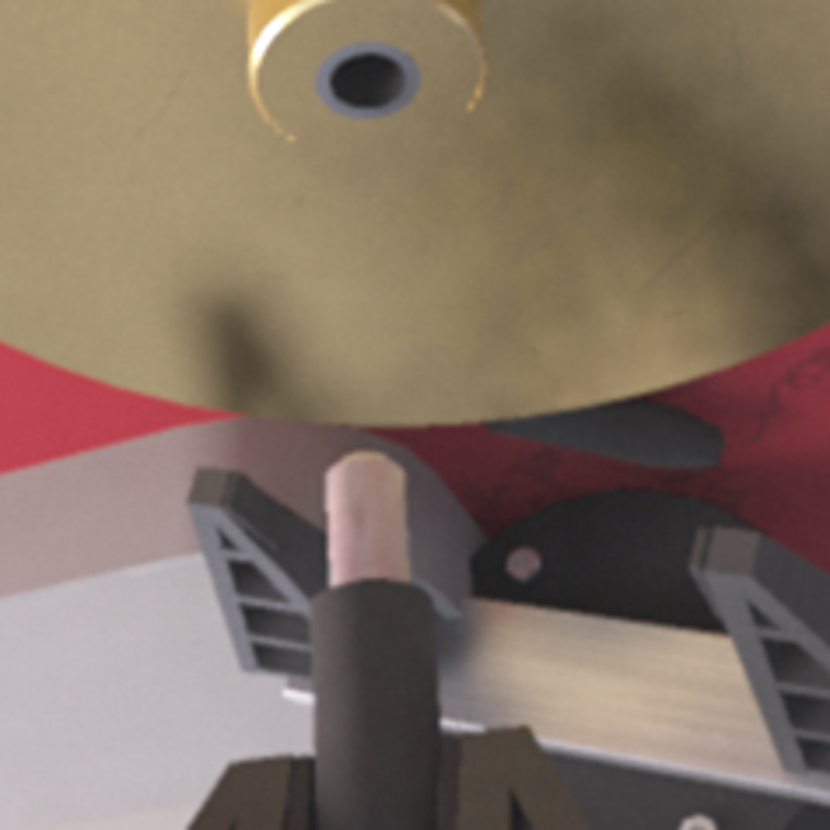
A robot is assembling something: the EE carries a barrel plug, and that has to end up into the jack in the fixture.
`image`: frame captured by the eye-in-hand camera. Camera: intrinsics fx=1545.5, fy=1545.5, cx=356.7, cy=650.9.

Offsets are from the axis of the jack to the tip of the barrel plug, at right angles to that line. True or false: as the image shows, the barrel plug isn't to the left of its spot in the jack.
False
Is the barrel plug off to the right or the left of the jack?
It's off to the left.
